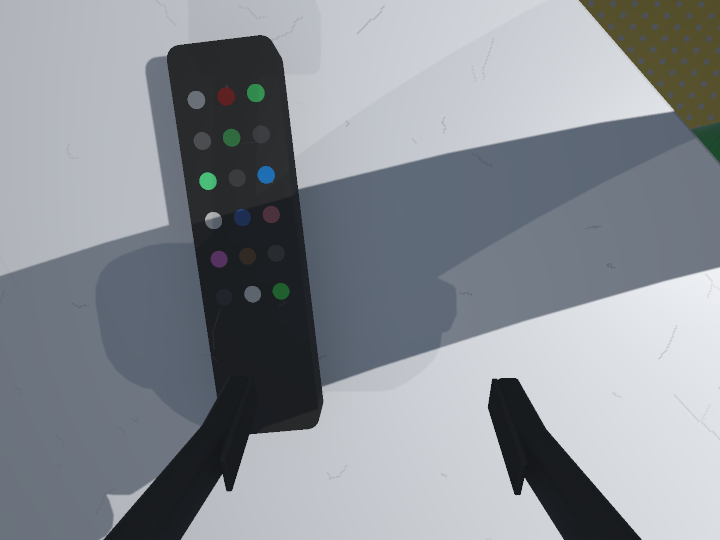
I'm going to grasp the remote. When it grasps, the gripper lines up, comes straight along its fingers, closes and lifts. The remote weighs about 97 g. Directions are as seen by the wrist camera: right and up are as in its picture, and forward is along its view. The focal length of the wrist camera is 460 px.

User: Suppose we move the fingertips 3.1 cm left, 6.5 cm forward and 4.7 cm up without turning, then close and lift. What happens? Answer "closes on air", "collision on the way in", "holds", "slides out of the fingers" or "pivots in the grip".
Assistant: collision on the way in

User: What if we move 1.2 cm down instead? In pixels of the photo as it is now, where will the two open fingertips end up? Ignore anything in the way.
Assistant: (256, 430) and (489, 433)

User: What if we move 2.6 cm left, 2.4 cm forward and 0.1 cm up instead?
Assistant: (197, 370) and (394, 372)

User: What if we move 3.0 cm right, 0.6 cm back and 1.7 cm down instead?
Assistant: (359, 458) and (605, 461)

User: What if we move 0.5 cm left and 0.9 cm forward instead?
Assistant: (248, 383) and (466, 385)

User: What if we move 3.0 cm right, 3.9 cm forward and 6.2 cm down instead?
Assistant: (358, 528) and (539, 531)

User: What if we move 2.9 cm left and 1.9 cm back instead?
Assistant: (123, 410) and (393, 413)

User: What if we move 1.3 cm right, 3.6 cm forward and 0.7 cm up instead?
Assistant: (312, 347) and (496, 348)

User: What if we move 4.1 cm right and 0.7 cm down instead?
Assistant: (396, 415) and (631, 417)
